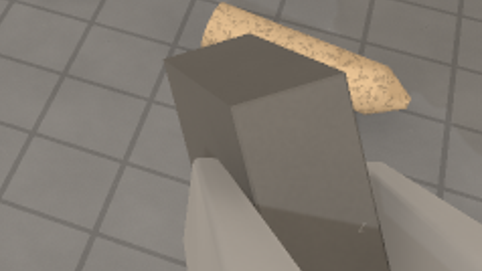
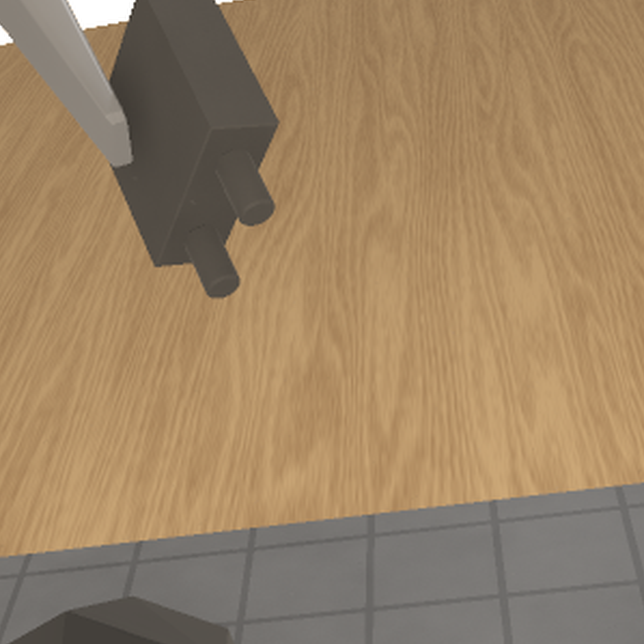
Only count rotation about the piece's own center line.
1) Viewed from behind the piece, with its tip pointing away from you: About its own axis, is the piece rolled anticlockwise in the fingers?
Yes
